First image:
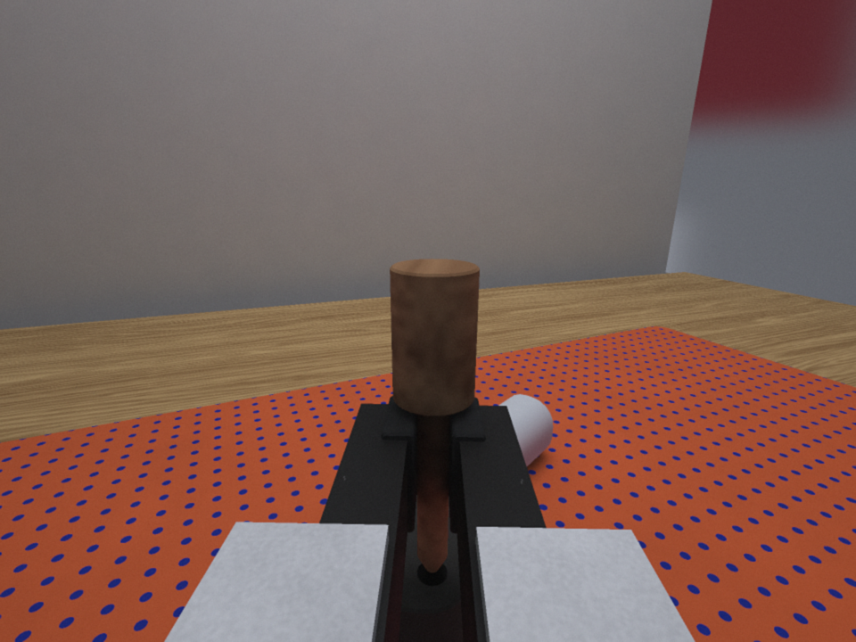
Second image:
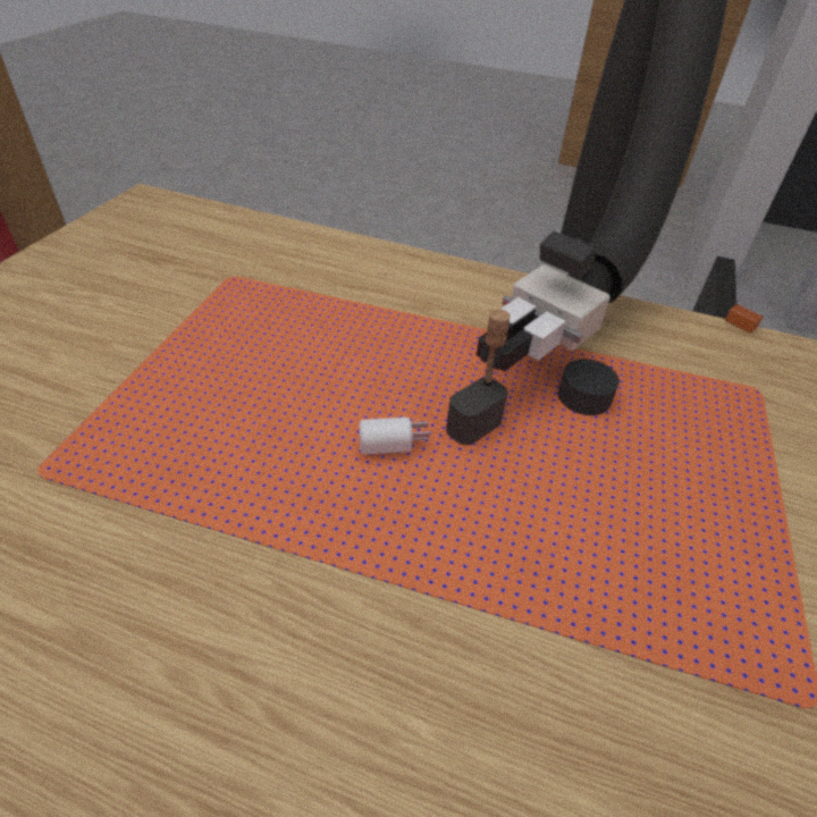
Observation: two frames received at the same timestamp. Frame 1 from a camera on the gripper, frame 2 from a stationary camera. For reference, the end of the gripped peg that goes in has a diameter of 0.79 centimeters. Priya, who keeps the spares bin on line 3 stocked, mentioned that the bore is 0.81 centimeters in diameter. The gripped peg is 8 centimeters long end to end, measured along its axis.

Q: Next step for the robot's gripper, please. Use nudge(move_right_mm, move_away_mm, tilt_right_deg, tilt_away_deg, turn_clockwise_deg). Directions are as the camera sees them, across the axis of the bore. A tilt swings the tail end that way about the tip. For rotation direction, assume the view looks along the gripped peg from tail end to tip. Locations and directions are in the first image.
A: nudge(0.0, 0.1, 0, 0, 0)
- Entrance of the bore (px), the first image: [432, 572]
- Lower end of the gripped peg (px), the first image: [432, 567]
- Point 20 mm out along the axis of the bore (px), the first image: [432, 510]
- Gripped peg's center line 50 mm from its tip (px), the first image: [433, 396]
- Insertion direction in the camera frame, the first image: [-0.01, 0.95, 0.30]
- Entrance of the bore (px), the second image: [487, 383]
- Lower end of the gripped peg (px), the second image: [487, 382]
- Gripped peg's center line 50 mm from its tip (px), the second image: [495, 341]
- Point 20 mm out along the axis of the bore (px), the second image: [490, 368]
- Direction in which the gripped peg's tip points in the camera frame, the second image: [-0.05, 0.72, 0.70]
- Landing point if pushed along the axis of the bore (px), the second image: [487, 383]
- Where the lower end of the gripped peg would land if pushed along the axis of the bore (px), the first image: [432, 572]
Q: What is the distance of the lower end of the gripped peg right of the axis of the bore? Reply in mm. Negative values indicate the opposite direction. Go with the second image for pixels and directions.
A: 0.1
